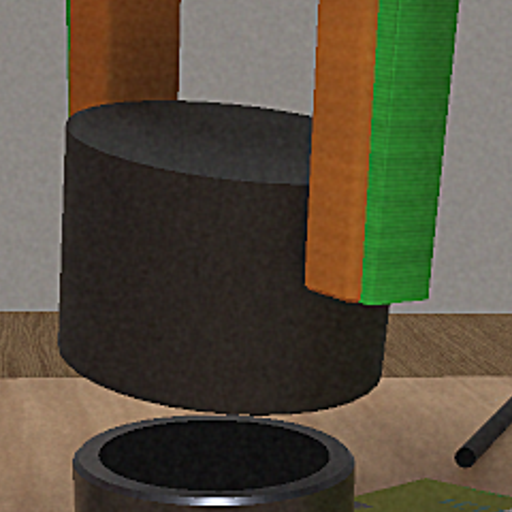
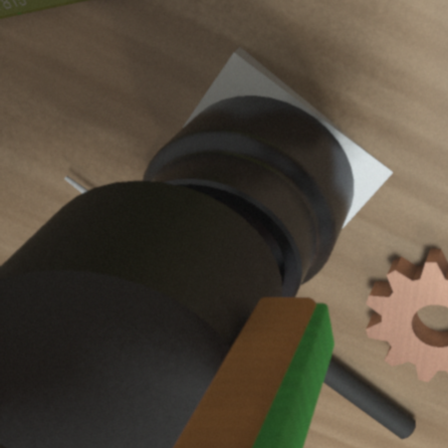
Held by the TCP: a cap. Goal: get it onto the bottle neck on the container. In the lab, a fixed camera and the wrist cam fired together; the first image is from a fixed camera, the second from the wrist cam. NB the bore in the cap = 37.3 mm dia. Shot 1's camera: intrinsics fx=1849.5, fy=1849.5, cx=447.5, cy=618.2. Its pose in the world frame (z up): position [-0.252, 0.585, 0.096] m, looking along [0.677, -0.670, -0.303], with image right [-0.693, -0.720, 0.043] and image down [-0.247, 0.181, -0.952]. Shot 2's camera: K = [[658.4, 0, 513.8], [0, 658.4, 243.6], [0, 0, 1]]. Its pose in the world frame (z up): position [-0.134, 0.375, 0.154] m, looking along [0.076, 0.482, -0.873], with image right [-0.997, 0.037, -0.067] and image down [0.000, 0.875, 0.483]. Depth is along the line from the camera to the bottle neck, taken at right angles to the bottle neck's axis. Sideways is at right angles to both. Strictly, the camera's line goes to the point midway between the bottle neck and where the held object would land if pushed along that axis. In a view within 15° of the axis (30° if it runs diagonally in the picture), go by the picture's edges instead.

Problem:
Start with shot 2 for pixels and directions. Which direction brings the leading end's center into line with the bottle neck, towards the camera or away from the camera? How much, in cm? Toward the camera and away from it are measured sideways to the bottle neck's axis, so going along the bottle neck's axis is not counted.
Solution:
0.0 cm

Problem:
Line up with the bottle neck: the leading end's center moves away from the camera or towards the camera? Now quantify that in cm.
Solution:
0.0 cm

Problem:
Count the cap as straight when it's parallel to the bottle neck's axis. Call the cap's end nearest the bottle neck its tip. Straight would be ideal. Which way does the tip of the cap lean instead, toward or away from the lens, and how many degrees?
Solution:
Away from the lens, 5°
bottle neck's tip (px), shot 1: (215, 453)
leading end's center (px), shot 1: (221, 357)
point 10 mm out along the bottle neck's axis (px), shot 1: (214, 379)
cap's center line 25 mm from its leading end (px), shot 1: (236, 167)
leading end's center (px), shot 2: (166, 280)
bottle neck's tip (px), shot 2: (210, 260)
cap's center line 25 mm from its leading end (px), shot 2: (110, 371)
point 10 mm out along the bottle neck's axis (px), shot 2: (190, 289)
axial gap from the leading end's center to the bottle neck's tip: 1.2 cm
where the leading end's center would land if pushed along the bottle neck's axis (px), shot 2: (192, 247)
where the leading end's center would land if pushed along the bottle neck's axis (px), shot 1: (222, 443)
